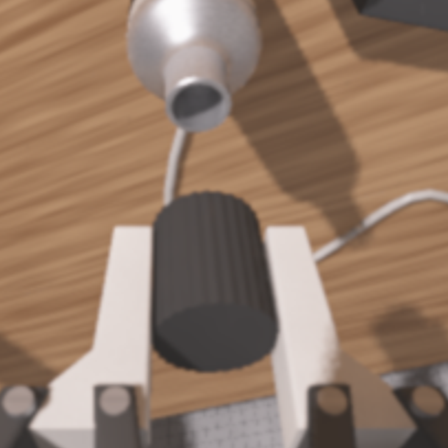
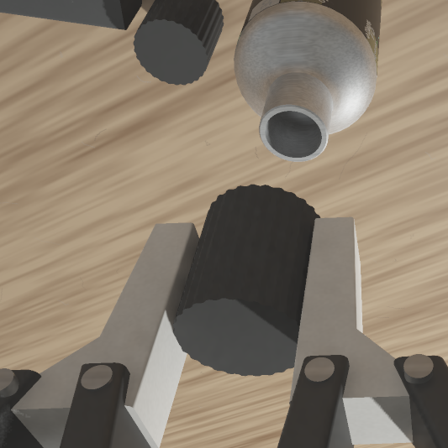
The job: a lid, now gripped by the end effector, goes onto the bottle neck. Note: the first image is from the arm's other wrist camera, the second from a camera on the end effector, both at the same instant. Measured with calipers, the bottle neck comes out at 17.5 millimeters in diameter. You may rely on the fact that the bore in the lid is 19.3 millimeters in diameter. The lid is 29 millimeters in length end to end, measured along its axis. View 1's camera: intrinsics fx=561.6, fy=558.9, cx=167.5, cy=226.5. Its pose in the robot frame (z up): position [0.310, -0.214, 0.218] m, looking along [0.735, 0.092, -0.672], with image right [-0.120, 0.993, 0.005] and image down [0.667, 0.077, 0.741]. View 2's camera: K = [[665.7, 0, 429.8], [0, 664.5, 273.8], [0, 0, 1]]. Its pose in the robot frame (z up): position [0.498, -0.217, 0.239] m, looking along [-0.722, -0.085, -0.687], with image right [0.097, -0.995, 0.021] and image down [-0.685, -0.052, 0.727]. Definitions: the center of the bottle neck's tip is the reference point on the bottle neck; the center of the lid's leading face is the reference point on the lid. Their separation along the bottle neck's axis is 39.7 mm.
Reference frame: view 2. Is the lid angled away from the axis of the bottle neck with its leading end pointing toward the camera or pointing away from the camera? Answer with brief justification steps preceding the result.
If it were straight, the lid would be seen about 44° from end-on
It's seen about 46° from end-on
Its back end leans 46 - 44 = 2° away from the camera, so its leading end points toward the camera
Answer: Toward
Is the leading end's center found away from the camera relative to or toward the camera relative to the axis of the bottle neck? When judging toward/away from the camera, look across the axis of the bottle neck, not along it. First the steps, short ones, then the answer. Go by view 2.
View 2: leading end at [266, 227], bottle neck at [293, 135]
View 1: leading end at [205, 230], bottle neck at [198, 107]
Let g be the gap along the axis, d the offset away from view 2's camera, and s the offset to the right in view 2
s ≈ -1.6 mm
In view 2 it looks 20.0 mm out along the axis: 0.59 g + 0.81 d + 0.01 s = 20.0
In view 1 it looks 26.9 mm out along the axis: 0.59 g - 0.73 d - 0.34 s = 26.9
Solving: g = 39.6 mm, d = -4.1 mm
Answer: Toward
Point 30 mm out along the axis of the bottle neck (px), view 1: [203, 185]
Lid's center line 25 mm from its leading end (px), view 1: [213, 323]
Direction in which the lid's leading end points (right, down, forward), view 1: [-0.02, -0.72, 0.70]
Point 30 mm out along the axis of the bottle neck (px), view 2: [277, 213]
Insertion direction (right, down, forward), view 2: [-0.02, -0.73, 0.69]
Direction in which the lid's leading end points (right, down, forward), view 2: [-0.01, -0.75, 0.66]
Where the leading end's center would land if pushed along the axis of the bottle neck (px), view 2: [290, 120]
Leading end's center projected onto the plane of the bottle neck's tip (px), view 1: [198, 120]
